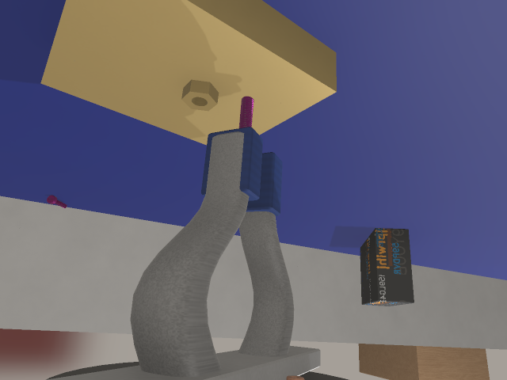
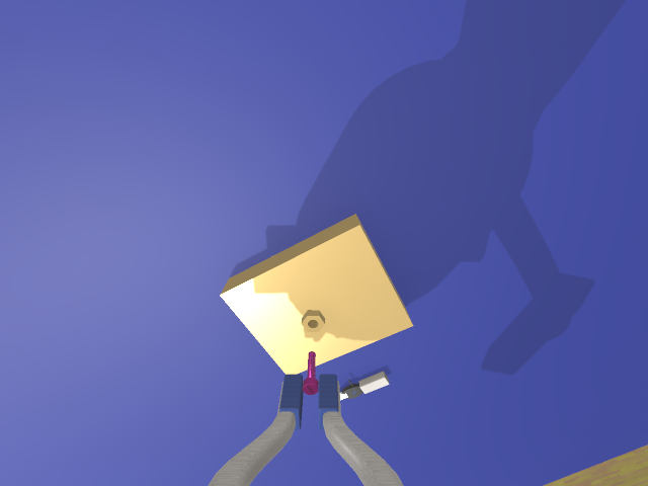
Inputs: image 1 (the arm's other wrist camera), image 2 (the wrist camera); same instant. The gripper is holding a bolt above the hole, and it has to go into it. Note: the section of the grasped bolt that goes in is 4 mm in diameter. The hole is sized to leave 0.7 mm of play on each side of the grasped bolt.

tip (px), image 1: x=247, y=99
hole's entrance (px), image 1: x=199, y=101
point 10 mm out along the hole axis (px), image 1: x=195, y=127
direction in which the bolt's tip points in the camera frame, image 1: [0.07, -0.94, 0.33]
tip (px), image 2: x=312, y=353
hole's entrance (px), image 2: x=313, y=324
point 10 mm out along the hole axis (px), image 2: x=312, y=337
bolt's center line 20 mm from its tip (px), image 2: x=310, y=386
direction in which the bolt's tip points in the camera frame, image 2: [-0.01, -0.41, 0.91]
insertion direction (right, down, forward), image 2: [-0.01, -0.41, 0.91]
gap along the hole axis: 2.4 mm
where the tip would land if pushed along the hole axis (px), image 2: x=312, y=350
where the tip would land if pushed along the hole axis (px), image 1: x=248, y=93
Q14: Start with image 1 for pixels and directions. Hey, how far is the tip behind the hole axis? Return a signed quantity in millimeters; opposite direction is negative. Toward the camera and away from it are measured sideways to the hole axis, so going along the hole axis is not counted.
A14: -8.9
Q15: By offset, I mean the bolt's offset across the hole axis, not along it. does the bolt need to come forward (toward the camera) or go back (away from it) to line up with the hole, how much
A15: back, 8.9 mm
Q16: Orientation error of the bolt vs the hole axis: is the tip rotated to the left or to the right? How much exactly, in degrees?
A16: 0 degrees
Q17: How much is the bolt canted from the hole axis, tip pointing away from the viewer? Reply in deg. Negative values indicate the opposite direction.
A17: 0
